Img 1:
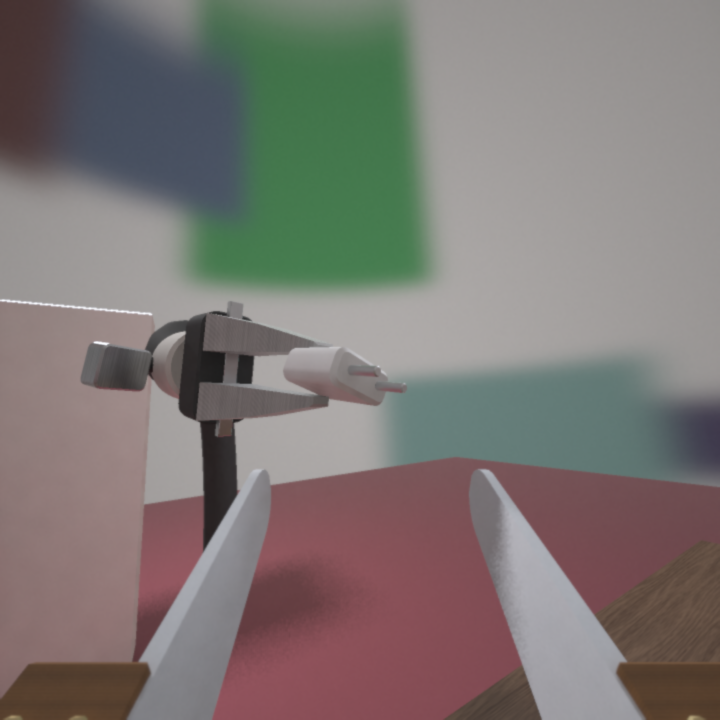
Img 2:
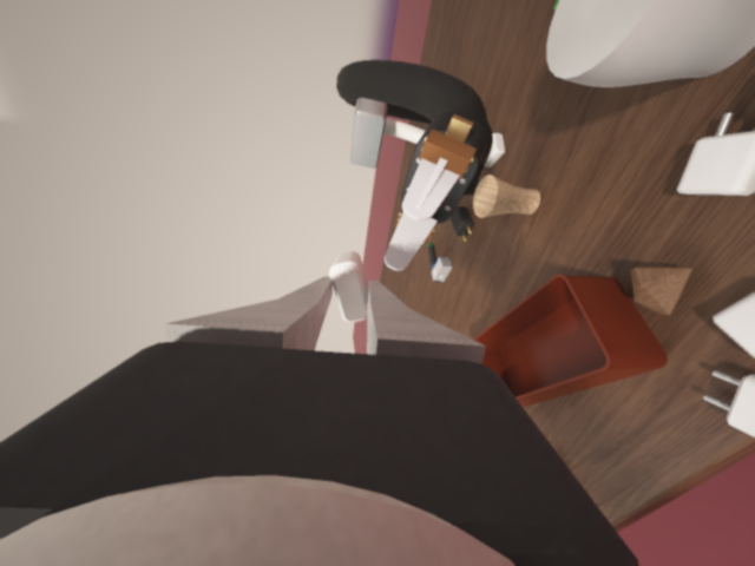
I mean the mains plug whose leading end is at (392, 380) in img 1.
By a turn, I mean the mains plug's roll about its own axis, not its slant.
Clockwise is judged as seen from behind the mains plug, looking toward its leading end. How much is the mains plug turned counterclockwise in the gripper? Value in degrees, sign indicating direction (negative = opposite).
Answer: +18.5

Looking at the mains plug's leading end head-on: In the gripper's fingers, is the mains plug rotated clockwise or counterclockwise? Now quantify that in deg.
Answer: Clockwise, 18.5°

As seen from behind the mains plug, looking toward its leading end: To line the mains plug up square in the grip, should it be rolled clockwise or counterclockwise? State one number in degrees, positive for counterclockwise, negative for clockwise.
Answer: -18.5

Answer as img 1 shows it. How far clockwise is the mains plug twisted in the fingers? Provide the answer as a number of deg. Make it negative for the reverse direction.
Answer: +18.5

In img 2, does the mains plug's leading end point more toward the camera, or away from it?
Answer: Away
